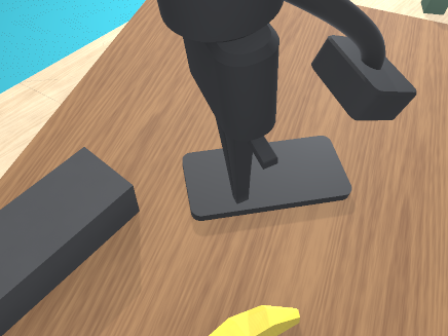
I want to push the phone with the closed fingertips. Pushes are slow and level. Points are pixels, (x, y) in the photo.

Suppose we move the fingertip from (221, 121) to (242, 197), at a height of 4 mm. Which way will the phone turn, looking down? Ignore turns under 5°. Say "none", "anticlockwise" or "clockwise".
anticlockwise
